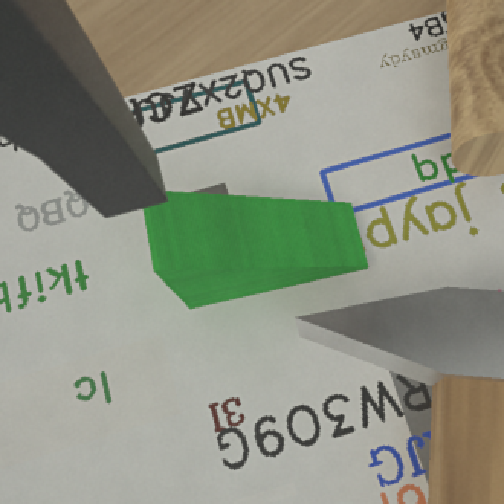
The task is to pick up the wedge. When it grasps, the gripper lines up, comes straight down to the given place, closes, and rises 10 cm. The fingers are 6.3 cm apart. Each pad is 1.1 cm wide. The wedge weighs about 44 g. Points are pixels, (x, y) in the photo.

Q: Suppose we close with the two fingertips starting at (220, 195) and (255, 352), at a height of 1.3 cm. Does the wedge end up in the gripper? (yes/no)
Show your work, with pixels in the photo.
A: Way in: clear.
The fingers overlap it by 2.3 cm from their tips.
Width at the pads: 2.7 cm
Once gripped, the pads press on it head-on.
Weight: about 44 g
Center of mass: (240, 247), 0.3 cm horizontally from the middle of where it's gripped
The pads can hold that.
Answer: yes
